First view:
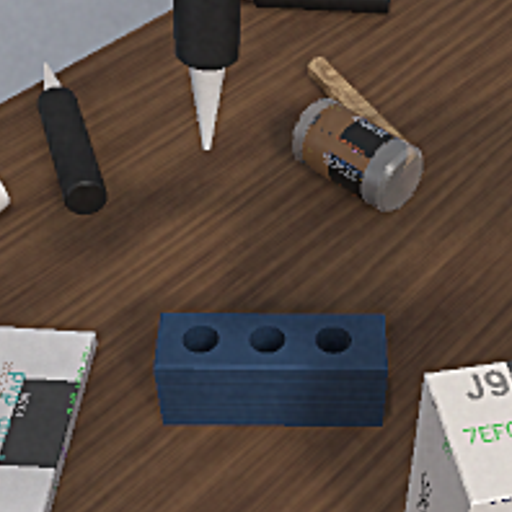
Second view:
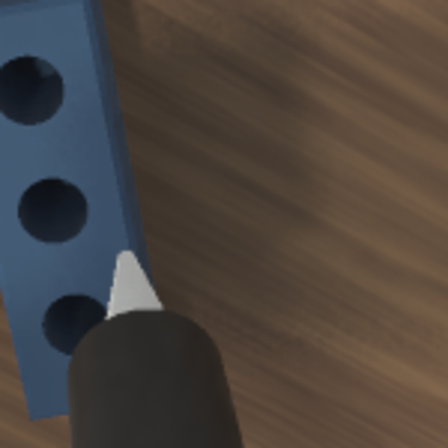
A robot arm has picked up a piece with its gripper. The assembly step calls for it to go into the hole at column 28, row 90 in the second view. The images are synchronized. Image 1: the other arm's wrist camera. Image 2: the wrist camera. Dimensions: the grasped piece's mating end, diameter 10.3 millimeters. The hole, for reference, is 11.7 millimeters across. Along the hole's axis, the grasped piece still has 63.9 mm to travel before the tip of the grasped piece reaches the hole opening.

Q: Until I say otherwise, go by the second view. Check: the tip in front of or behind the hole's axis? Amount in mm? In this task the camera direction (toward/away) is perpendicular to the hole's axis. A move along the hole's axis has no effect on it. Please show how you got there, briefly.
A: The second view: tip at x=126, y=258, hole at x=28, y=90
The first view: tip at x=206, y=147, hole at x=200, y=339
Let g be the gap along the axis, d the offset away from the second view's camera, and s the offset to the right in the second view
s ≈ 15.9 mm
In the second view it looks 17.9 mm out along the axis: 0.29 g + 0.95 d - 0.1 s = 17.9
In the first view it looks 53.3 mm out along the axis: 0.67 g - 0.31 d + 0.67 s = 53.3
Solving: g = 64.1 mm, d = 1.0 mm
Answer: behind, 1.0 mm
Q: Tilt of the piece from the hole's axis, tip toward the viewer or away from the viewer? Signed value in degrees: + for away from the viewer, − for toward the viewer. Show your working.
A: Tip at x=126, y=258
30 mm back along its center line: x=145, y=380
If it were straight, that would be at x=127, y=366
The difference has a component of 13.0 px away from the viewer
At about 8.49 px/mm, that's 13.0 / 8.49 = 1.5 mm
Its tail end leans asin(1.5 / 30) = 3° that way, so its tip points toward the viewer
Answer: -3
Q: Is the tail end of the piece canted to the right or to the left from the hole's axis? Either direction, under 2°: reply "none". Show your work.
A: Tip at x=126, y=258
30 mm back along its center line: x=145, y=380
If it were straight, that would be at x=127, y=366
The difference has a component of 20.4 px to the right
At about 9.4 px/mm, that's 20.4 / 9.4 = 2.2 mm
Its tail end leans asin(2.2 / 30) = 4° that way, so its tip points to the left
Answer: right
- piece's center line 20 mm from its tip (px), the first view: x=206, y=84
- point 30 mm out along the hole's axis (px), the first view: x=193, y=271
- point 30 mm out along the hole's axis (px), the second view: x=16, y=149
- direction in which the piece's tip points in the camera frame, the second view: [-0.07, -0.39, 0.92]
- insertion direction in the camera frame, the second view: [0.00, -0.33, 0.94]
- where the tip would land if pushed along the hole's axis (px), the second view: x=125, y=107
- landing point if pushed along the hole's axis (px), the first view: x=220, y=305
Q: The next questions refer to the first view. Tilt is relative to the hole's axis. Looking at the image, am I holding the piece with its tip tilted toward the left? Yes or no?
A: Yes
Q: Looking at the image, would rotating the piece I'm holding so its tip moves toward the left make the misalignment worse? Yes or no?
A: Yes
